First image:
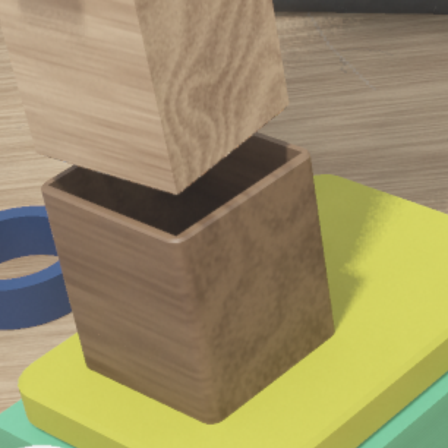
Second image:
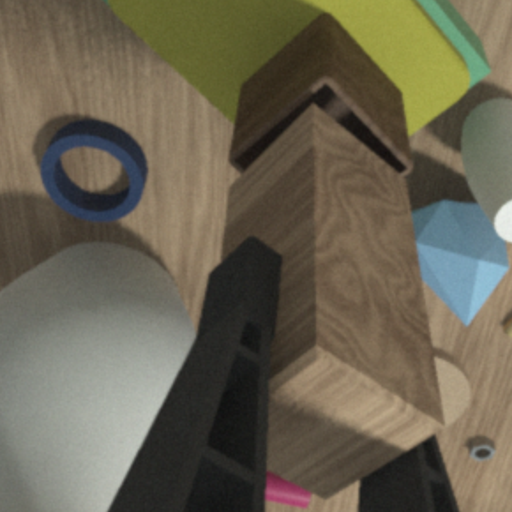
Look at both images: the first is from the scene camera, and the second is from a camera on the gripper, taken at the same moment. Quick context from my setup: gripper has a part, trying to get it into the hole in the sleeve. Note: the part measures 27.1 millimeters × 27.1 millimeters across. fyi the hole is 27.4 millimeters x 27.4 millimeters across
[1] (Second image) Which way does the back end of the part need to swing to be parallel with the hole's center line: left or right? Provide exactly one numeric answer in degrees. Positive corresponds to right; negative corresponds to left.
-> -1
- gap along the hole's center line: 5.4 mm
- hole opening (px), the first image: (175, 168)

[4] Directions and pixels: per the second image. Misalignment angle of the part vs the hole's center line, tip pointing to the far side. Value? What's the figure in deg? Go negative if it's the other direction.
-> -1
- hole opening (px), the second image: (320, 164)
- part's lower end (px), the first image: (165, 135)
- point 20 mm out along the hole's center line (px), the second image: (320, 217)

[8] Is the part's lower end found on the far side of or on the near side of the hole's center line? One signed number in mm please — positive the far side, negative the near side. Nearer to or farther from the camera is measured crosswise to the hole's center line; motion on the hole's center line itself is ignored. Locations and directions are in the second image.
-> 0.6

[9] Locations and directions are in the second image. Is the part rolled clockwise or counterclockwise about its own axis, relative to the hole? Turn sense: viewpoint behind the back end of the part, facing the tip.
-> counterclockwise

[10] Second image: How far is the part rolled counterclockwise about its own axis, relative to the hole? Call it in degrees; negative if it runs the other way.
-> 5
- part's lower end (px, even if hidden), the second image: (317, 180)
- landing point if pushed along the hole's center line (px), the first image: (171, 166)
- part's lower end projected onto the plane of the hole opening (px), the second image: (317, 166)
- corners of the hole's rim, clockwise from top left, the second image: (233, 160), (325, 82), (407, 168), (316, 234)
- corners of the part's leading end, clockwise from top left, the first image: (49, 157), (154, 81), (279, 113), (177, 195)
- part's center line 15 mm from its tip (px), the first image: (145, 44)

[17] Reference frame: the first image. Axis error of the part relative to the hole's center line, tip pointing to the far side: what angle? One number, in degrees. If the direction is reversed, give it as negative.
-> 1
